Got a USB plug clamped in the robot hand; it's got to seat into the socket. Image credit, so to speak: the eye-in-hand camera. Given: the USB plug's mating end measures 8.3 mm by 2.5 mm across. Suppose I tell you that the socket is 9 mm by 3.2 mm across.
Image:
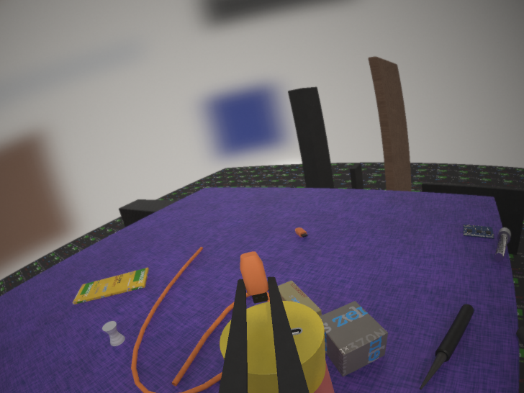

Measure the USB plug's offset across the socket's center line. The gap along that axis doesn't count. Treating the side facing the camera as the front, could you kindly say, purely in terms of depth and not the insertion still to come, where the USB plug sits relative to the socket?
Behind it
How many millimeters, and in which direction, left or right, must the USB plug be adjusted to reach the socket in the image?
13.0 mm, right
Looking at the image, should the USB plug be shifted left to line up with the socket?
No
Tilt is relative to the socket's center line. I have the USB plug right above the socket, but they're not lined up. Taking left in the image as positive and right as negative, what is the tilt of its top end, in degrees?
2°
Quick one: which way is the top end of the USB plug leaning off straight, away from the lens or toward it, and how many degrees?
Away from the lens, 4°
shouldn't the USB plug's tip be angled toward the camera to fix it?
no
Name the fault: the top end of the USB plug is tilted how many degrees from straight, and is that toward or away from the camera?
4 degrees away from the camera
